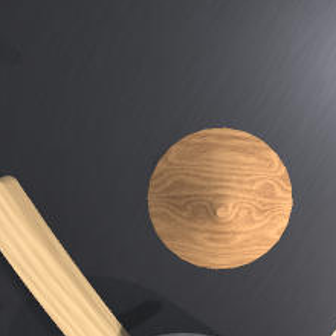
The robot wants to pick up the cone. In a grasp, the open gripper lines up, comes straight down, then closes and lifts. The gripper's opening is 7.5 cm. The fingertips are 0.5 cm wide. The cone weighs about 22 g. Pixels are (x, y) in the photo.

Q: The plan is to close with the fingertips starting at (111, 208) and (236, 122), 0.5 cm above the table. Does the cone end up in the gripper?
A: No.
